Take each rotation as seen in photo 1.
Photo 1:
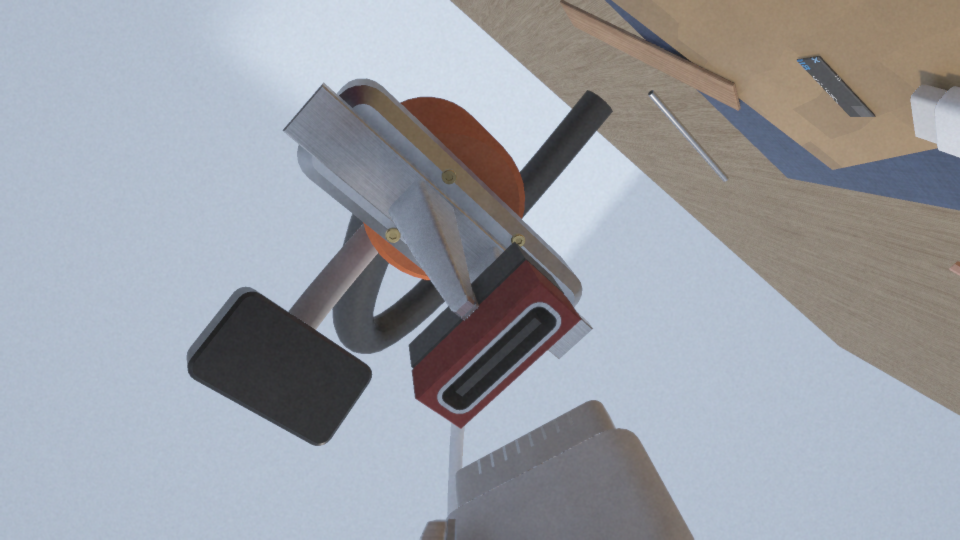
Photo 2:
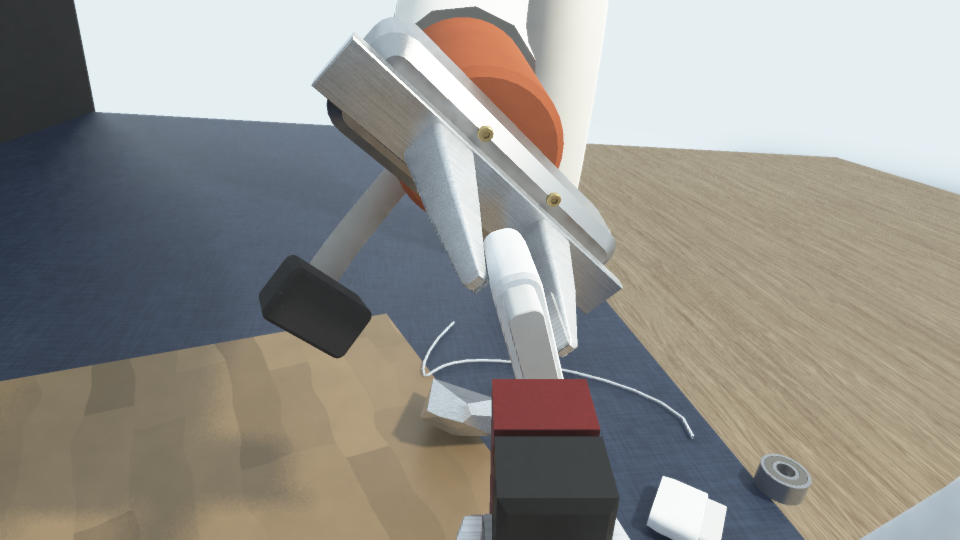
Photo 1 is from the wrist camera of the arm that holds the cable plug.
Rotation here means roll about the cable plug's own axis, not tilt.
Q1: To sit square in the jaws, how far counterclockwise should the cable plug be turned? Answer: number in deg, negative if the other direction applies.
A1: -30
